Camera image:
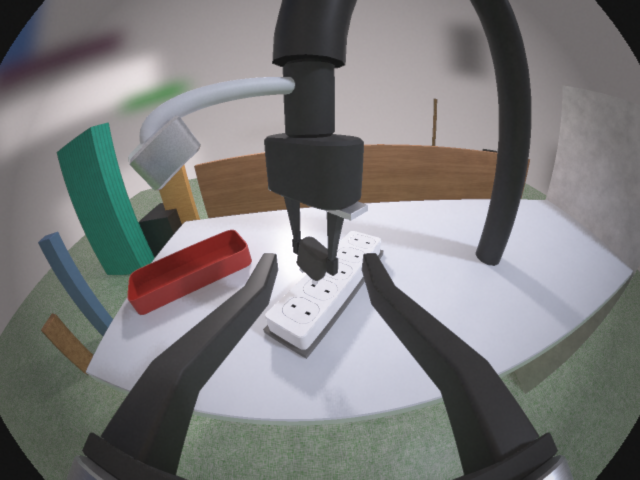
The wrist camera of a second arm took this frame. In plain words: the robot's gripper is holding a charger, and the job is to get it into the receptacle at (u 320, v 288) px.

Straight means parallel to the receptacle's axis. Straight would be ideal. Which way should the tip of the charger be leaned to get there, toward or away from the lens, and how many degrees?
Toward the lens, 16.0°
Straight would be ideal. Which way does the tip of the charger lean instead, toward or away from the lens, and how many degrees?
Away from the lens, 16.0°
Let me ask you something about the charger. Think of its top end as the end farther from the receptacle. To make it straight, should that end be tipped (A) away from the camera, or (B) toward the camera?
A
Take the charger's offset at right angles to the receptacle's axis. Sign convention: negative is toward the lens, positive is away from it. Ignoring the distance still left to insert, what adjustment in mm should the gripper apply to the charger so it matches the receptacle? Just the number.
12.2
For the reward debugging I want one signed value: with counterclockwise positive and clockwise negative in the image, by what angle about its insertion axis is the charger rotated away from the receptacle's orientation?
-9.4°
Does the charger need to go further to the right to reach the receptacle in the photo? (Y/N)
Y
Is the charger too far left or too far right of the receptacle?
left
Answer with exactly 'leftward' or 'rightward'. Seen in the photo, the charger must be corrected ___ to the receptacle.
rightward
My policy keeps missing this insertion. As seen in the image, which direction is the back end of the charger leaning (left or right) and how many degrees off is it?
Right, 13.2 degrees
